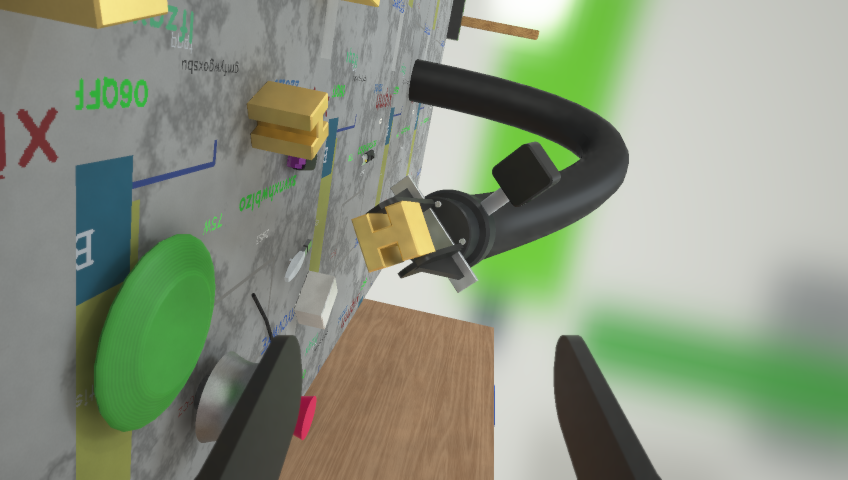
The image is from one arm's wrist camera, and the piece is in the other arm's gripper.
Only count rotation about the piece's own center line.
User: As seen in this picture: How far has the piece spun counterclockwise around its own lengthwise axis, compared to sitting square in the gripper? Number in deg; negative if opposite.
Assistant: -15
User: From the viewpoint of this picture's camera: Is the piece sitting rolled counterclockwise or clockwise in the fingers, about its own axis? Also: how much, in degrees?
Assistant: 15 degrees clockwise
